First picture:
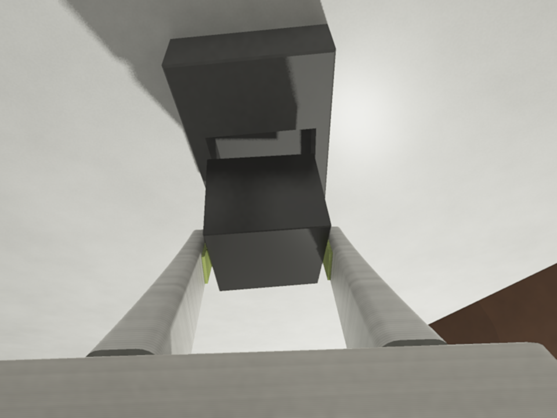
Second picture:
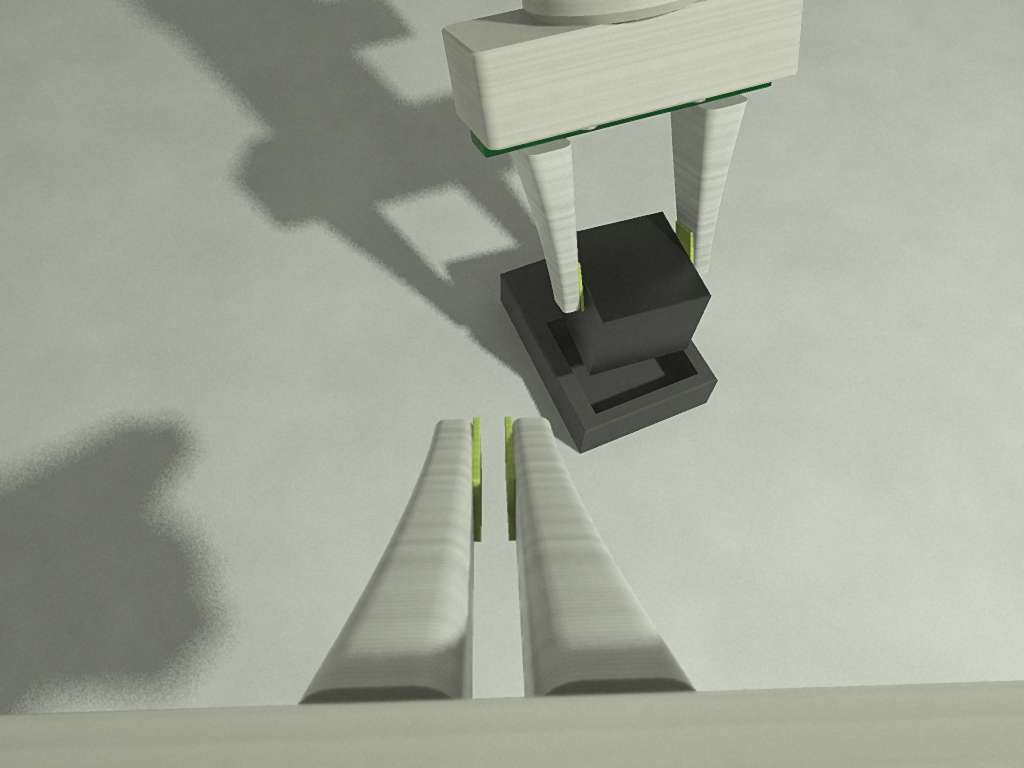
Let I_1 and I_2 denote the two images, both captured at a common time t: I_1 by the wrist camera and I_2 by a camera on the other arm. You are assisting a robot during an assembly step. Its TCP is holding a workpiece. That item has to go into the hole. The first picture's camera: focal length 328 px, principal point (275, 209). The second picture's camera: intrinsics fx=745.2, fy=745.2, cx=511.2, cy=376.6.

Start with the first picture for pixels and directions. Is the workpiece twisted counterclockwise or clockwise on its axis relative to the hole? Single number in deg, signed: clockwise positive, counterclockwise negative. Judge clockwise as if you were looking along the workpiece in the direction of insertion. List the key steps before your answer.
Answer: Across its leading end, its midline runs from (214, 194) to (309, 188)
Matched to the hole, that would run from (215, 196) to (309, 185)
So it's rolled about 5° clockwise
So: 5
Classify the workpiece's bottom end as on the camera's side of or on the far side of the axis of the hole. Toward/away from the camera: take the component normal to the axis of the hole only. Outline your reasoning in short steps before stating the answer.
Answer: The first picture: leading end at (262, 191), hole at (265, 172)
The second picture: leading end at (617, 320), hole at (620, 347)
Let g be the gap along the axis, d the offset away from the first picture's camera, and s the offset to the right in the first picture
s ≈ -1.8 mm
In the first picture it looks 7.8 mm out along the axis: 0.71 g + 0.71 d + 0.01 s = 7.8
In the second picture it looks 9.9 mm out along the axis: 0.54 g - 0.69 d + 0.49 s = 9.9
Solving: g = 14.9 mm, d = -3.9 mm
So: Camera's side
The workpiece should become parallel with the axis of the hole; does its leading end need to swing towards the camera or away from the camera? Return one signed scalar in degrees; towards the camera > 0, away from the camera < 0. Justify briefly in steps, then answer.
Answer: Leading end at (262, 191)
30 mm back along its center line: (267, 253)
If it were straight, that would be at (264, 253)
The difference has a component of 0.2 px towards the camera
At about 1.44 px/mm, that's 0.2 / 1.44 = 0.1 mm
Its rear end leans asin(0.1 / 30) = 0° that way
So: 0
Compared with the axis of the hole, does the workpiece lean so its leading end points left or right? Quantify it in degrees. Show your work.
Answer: Leading end at (262, 191)
30 mm back along its center line: (267, 253)
If it were straight, that would be at (264, 253)
The difference has a component of 3.8 px right
At about 2.77 px/mm, that's 3.8 / 2.77 = 1.4 mm
Its rear end leans asin(1.4 / 30) = 3° that way, so its leading end points left
So: Left, 3 degrees
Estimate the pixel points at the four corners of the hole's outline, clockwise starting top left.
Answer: (205, 137), (316, 128), (314, 200), (226, 207)
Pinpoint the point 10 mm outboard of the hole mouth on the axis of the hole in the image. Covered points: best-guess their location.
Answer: (266, 188)
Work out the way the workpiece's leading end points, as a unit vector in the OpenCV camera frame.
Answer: [-0.09, -0.78, 0.62]
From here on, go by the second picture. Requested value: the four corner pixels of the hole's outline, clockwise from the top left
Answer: (546, 323), (643, 287), (698, 373), (595, 414)
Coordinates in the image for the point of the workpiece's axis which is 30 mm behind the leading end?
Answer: (632, 271)
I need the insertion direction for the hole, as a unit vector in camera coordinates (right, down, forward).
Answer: [-0.01, 0.49, 0.87]
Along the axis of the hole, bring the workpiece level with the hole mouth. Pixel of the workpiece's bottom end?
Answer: (613, 341)
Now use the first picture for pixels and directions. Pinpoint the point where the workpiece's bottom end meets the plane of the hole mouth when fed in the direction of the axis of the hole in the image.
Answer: (261, 166)
